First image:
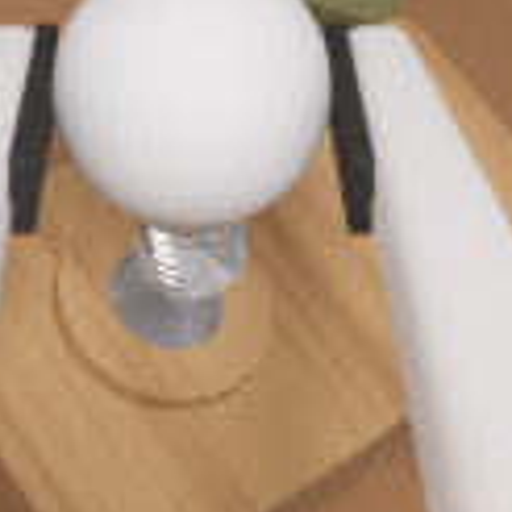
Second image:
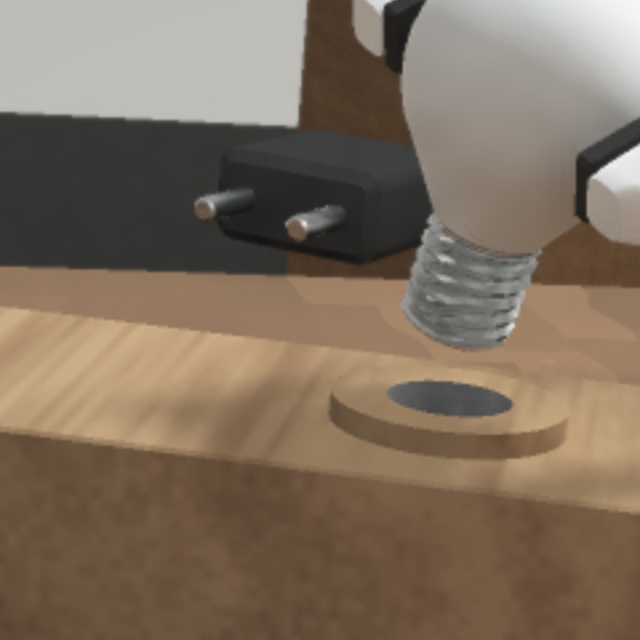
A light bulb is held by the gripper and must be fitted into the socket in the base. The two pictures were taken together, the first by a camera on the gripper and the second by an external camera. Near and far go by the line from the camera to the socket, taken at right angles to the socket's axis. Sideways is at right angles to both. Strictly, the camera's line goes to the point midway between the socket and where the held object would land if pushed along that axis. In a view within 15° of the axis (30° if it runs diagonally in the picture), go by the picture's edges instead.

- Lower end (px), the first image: (191,256)
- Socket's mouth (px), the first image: (166,297)
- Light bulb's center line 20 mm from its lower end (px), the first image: (191,138)
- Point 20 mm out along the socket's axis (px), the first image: (228,201)
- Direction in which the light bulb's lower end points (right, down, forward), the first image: [0.00, 0.66, 0.75]
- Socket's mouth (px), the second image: (449,398)
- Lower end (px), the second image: (454,321)
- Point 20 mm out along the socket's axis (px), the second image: (470,207)
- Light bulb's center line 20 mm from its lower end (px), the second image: (515,150)
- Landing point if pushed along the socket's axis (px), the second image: (446,398)
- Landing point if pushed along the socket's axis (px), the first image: (167,293)
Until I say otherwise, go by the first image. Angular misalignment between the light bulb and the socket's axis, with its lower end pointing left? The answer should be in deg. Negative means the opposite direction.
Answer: -18
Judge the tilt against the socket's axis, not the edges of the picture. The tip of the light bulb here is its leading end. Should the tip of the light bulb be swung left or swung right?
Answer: It should be swung left.
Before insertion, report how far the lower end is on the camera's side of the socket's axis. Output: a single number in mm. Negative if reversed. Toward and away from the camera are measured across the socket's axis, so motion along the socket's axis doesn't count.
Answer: 0
